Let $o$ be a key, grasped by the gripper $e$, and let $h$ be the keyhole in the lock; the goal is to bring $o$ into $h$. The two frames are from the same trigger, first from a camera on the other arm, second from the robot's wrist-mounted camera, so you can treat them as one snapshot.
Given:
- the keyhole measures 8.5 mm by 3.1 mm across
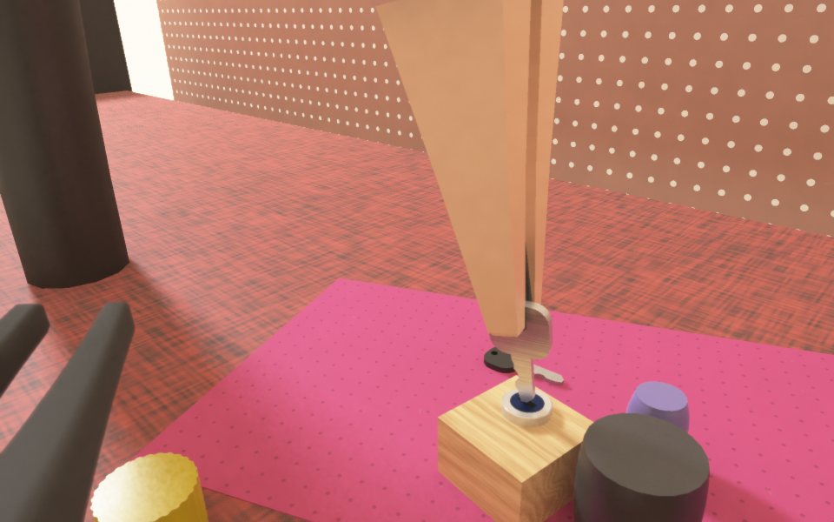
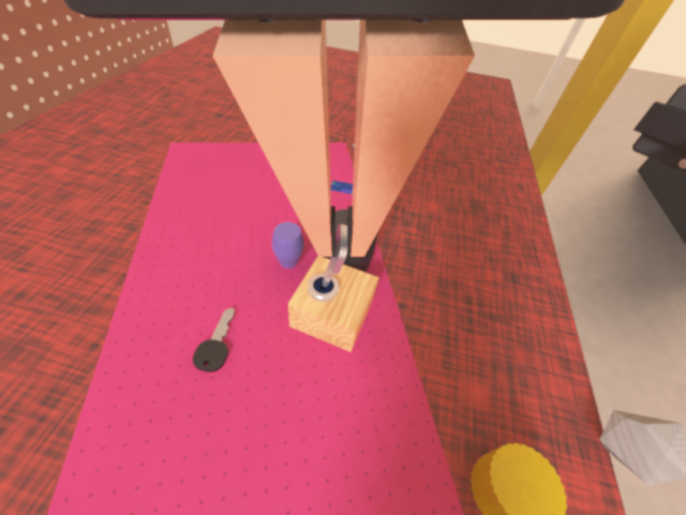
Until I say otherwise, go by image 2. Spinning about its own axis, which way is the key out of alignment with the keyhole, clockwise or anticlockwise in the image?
It's out anticlockwise.
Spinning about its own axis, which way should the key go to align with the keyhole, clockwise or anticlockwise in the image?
It should go clockwise.
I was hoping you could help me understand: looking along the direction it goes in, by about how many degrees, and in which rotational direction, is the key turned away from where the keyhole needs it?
23° counterclockwise
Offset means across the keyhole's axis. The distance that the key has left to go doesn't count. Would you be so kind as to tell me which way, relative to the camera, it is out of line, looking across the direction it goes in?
Toward the camera
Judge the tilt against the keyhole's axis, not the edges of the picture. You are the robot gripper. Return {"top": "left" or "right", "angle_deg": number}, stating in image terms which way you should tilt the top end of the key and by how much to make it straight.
{"top": "left", "angle_deg": 10}
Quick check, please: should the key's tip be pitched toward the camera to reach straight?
Yes
